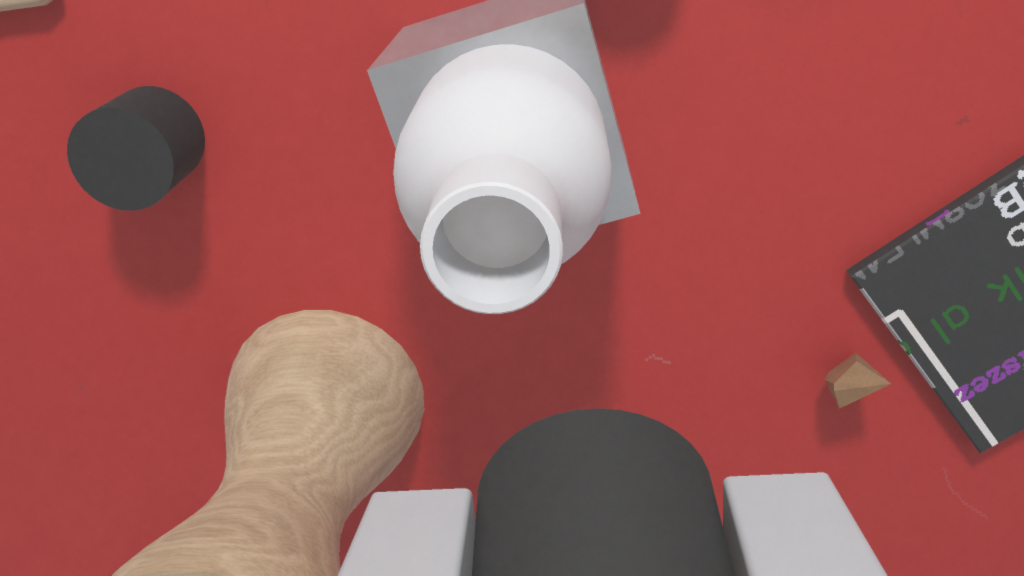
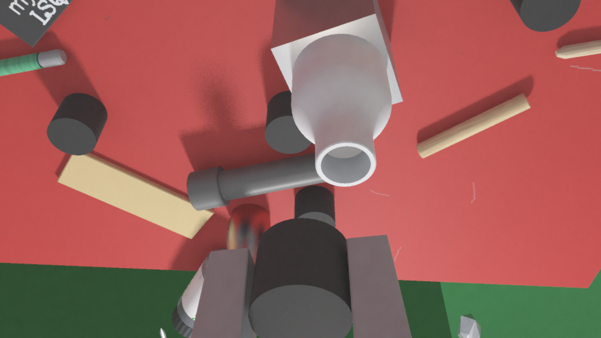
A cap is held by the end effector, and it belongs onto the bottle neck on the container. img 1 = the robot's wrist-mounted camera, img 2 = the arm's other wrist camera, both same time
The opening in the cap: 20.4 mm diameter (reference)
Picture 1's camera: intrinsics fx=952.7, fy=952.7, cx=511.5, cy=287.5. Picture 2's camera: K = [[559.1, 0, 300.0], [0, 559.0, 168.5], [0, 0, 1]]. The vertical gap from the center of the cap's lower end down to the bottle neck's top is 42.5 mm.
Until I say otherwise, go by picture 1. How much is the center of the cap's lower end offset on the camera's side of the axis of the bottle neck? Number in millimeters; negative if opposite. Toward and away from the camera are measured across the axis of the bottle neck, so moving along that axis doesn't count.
-9.0
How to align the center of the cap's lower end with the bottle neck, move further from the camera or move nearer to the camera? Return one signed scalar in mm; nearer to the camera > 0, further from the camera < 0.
9.0
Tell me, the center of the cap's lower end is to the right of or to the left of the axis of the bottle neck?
right
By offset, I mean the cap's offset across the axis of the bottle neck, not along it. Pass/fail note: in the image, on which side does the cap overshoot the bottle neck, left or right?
Right
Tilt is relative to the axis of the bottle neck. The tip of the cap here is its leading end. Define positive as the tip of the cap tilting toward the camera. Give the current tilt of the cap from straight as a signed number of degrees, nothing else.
5.0
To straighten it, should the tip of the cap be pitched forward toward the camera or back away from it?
The tip should be pitched back away from the camera.
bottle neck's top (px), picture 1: (491, 251)
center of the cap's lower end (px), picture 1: (594, 501)
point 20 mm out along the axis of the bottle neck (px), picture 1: (481, 316)
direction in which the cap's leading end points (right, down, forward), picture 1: [0.02, -0.49, 0.87]
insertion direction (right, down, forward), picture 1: [0.04, -0.42, 0.91]
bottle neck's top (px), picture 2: (345, 165)
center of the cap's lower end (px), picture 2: (303, 251)
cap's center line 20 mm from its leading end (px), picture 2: (300, 315)
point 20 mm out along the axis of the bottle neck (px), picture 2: (349, 210)
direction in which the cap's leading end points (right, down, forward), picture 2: [0.04, -0.60, 0.80]
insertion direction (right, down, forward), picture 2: [0.01, -0.67, 0.74]
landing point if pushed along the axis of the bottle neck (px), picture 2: (304, 144)
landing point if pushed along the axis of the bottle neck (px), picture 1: (582, 313)
